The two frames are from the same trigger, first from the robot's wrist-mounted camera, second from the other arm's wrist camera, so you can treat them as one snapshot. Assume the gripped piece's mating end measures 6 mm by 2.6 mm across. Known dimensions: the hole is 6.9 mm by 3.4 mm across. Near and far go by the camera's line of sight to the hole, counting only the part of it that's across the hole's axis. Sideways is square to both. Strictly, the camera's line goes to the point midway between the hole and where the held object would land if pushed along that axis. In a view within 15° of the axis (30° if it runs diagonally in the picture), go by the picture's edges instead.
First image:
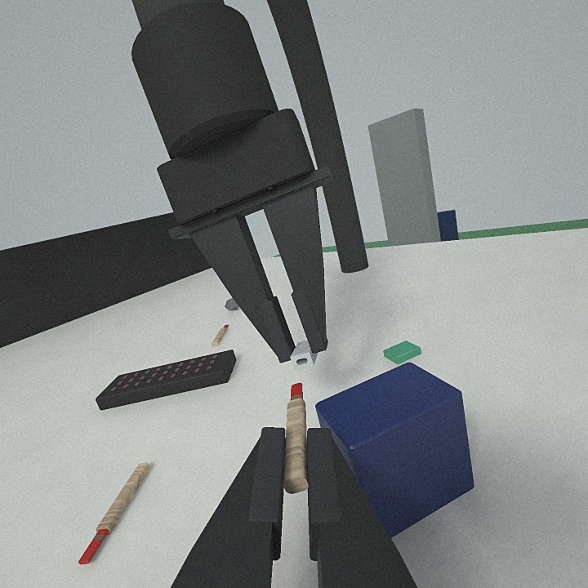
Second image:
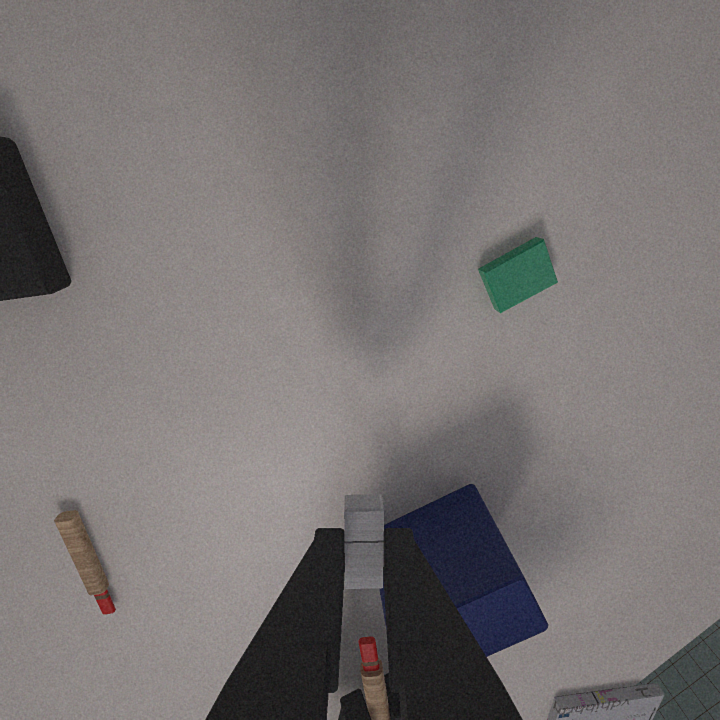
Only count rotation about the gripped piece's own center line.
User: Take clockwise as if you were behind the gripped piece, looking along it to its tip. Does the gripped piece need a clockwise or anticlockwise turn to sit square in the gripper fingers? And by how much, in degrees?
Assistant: 20° clockwise
